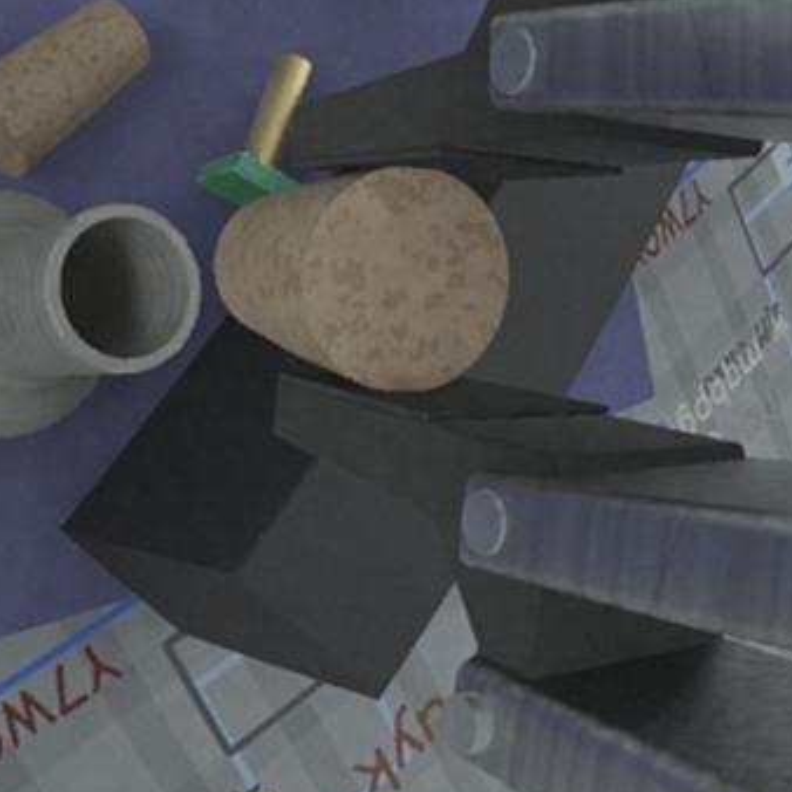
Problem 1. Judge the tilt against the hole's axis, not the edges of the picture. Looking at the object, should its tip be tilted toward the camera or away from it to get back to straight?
toward

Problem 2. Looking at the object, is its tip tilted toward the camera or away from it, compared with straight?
away

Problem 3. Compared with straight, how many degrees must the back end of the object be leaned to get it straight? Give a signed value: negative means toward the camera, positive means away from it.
+15°

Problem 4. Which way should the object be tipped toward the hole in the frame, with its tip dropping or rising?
dropping

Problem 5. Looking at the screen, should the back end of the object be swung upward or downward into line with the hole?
upward

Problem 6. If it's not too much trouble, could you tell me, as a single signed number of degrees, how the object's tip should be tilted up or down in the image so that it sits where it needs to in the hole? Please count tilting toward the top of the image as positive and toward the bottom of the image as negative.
-6°

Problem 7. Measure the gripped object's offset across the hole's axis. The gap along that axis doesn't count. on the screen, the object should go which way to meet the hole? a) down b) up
b

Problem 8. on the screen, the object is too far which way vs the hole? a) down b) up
a

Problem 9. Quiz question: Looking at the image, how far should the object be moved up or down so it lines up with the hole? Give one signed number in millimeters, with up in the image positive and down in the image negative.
+1 mm

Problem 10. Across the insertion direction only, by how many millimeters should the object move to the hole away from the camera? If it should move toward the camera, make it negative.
-6 mm
